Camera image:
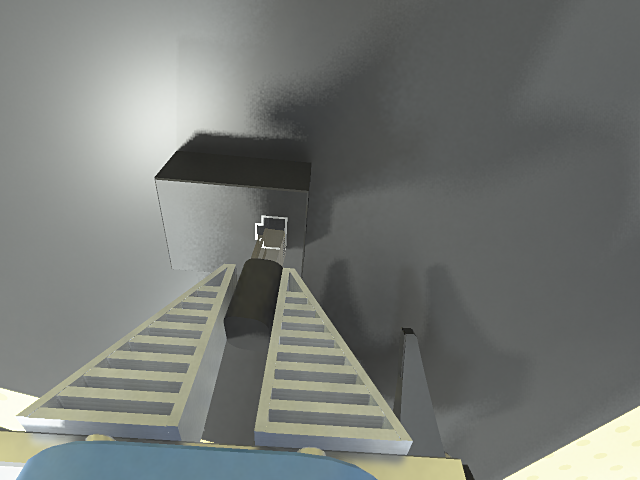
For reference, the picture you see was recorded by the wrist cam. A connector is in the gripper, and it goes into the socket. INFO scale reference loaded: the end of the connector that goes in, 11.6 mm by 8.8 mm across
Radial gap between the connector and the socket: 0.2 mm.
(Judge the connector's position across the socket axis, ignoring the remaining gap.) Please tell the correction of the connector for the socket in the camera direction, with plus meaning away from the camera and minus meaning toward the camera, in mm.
-1.2 mm
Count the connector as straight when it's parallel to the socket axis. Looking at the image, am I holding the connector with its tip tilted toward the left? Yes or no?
No
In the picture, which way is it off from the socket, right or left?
right
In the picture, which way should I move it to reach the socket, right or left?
left
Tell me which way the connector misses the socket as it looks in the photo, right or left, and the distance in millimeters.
Right, 1.1 millimeters
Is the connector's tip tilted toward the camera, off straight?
Yes.
